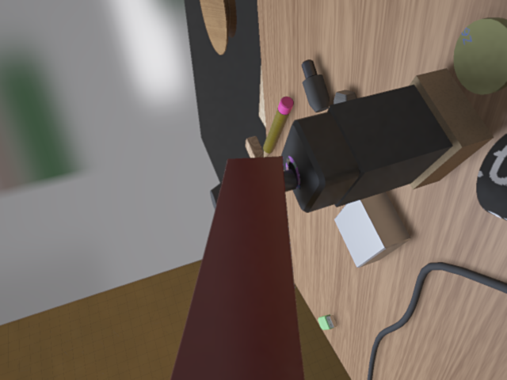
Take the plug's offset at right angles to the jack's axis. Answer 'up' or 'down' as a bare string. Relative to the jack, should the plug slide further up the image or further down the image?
up

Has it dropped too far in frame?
Yes
